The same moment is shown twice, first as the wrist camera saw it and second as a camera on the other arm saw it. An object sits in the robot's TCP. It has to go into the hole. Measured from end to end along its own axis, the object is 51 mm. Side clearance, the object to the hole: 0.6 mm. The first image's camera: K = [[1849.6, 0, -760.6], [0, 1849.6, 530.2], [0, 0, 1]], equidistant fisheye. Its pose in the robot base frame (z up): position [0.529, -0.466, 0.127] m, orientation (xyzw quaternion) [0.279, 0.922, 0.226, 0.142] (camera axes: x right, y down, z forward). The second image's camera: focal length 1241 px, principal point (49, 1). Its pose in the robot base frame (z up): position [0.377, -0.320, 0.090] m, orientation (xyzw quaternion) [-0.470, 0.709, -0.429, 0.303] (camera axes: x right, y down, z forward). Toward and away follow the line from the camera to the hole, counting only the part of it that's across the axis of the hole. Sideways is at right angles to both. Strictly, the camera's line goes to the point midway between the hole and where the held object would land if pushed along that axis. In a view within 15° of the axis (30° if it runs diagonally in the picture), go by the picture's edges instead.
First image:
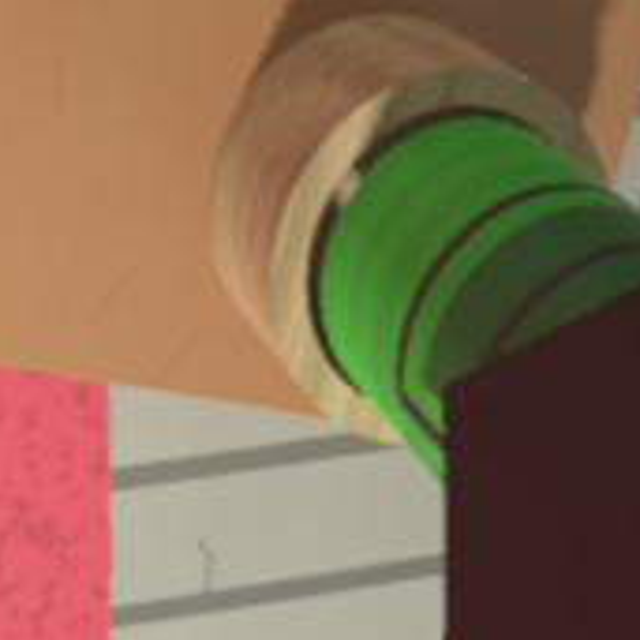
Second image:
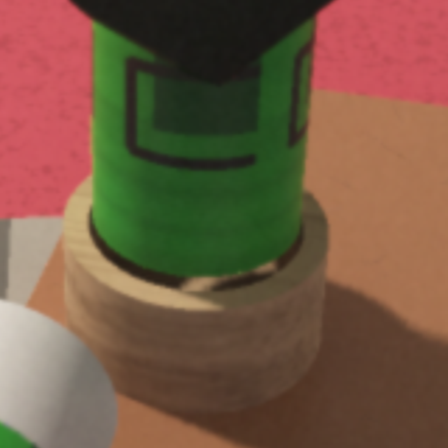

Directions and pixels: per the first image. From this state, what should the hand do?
It's lined up and straight, so slide it straight in.
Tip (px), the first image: (458, 269)
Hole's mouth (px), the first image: (449, 263)
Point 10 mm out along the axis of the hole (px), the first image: (502, 312)
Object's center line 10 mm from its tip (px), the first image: (512, 319)
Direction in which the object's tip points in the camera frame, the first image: [0.14, -0.49, 0.86]
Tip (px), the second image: (195, 213)
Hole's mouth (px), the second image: (194, 221)
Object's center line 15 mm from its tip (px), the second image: (199, 111)
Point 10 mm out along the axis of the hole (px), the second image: (197, 155)
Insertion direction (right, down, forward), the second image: [0.03, 0.89, 0.45]
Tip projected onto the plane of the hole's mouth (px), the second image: (195, 222)
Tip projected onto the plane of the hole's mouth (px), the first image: (451, 263)
